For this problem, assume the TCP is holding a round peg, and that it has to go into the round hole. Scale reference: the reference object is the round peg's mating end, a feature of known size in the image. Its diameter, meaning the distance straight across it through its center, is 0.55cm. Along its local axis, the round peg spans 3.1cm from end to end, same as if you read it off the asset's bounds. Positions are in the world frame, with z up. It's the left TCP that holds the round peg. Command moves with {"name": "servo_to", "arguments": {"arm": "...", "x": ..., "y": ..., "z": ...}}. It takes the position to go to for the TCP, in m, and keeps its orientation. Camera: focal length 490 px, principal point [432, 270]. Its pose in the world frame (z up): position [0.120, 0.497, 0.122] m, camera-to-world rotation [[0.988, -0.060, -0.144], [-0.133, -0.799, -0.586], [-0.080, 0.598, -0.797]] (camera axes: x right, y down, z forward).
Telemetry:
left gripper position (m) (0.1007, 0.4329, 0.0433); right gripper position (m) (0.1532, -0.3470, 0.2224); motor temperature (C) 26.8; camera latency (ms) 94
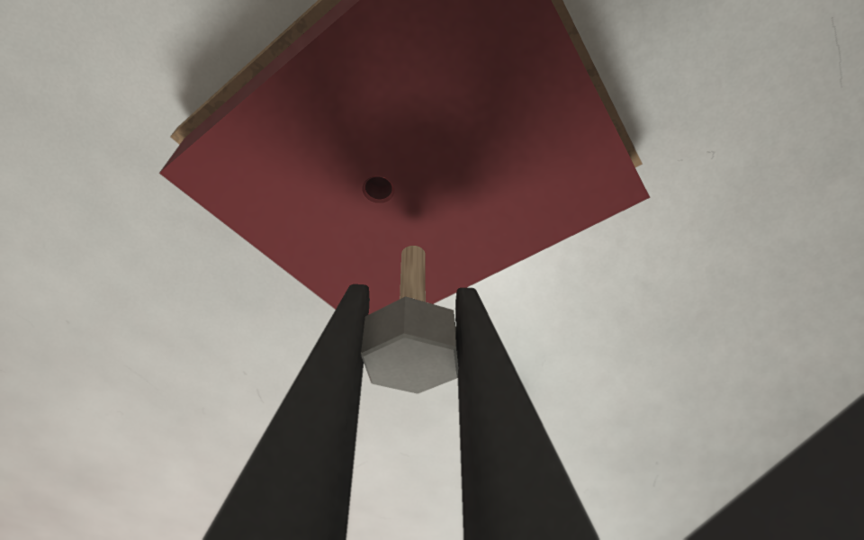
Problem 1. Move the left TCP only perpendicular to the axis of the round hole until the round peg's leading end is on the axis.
{"name": "servo_to", "arguments": {"arm": "left", "x": 0.0943, "y": 0.4445, "z": 0.0453}}
